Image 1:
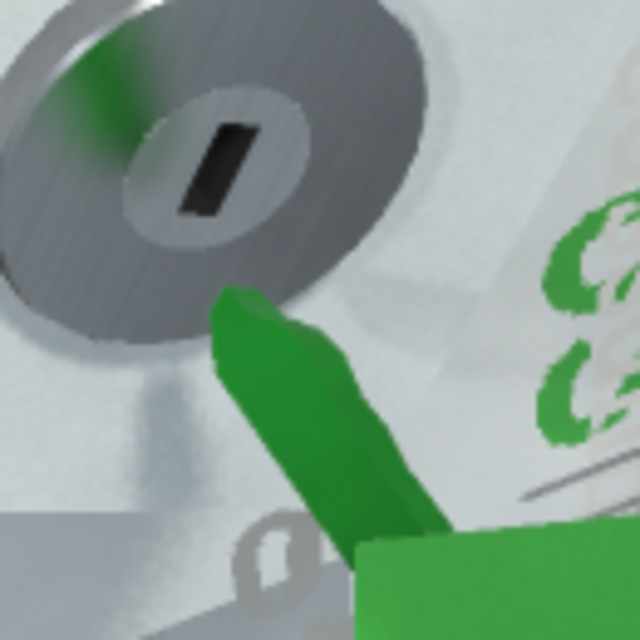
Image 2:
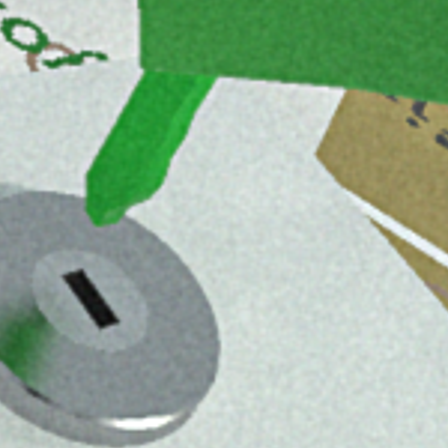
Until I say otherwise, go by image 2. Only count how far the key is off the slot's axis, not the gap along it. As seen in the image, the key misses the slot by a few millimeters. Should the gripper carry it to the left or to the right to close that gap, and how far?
To the right, 3 mm

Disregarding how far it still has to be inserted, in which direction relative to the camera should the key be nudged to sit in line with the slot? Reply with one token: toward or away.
toward

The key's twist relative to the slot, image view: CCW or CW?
CW

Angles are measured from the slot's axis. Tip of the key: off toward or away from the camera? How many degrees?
Away, 4°

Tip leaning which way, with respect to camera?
Away from the camera.
